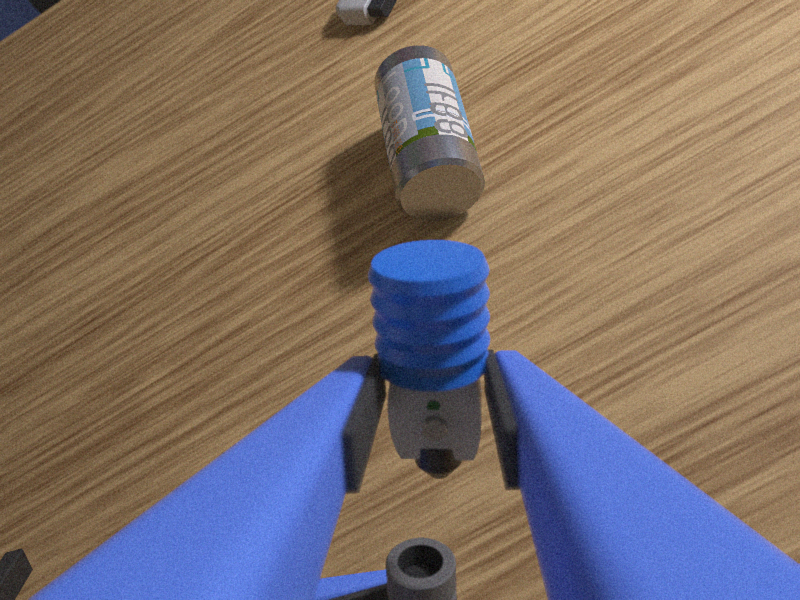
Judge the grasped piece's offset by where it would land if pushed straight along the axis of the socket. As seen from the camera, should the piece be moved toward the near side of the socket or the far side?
far
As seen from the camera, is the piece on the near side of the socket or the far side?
near
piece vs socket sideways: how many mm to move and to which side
5 mm, left
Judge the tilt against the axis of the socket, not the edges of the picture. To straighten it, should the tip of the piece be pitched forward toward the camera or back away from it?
The tip should be pitched forward toward the camera.
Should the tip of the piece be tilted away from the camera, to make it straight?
No
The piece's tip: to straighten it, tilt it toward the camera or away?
Toward, by 5°.
